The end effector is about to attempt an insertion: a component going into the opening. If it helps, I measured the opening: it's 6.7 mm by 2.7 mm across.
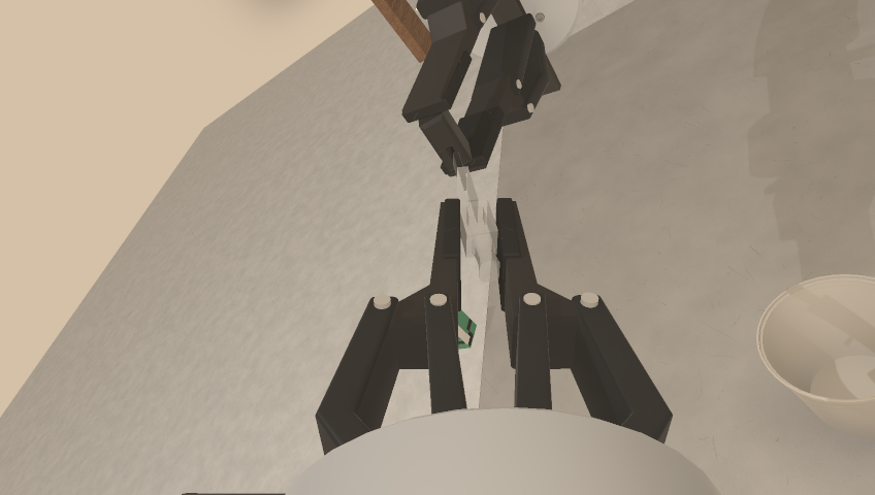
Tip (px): [455, 157]
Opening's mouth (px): [452, 153]
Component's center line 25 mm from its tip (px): [467, 195]
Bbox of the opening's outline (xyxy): [446, 146, 458, 160]
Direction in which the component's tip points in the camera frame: [-0.15, -0.69, 0.71]
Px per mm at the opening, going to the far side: 2.1
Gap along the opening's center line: 6.7 mm
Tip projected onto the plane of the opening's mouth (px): [454, 149]
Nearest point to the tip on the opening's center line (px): [453, 161]
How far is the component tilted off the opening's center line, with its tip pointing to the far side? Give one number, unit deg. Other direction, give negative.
-6
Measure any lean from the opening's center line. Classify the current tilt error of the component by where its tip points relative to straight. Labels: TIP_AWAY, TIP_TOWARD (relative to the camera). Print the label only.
TIP_TOWARD
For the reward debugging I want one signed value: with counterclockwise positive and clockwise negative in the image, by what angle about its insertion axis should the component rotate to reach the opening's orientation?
29°
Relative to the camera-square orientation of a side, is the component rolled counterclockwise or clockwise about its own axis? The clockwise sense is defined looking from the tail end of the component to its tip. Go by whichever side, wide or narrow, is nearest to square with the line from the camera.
Clockwise
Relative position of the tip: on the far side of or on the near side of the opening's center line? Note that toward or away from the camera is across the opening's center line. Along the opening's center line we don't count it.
Near side
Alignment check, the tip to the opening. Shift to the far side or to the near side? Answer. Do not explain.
Far side
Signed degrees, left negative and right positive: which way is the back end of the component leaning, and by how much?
+5°
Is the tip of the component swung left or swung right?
It's swung left.
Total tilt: 8°
